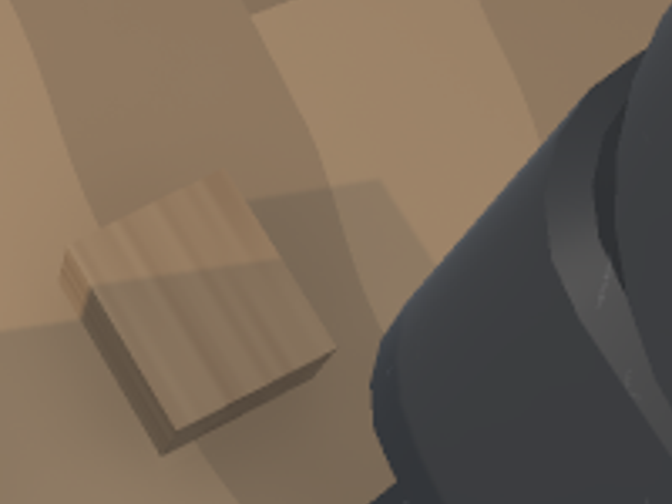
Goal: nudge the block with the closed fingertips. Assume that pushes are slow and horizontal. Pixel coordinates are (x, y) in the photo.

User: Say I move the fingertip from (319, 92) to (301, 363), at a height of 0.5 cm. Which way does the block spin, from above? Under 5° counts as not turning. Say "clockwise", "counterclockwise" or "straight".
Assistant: clockwise
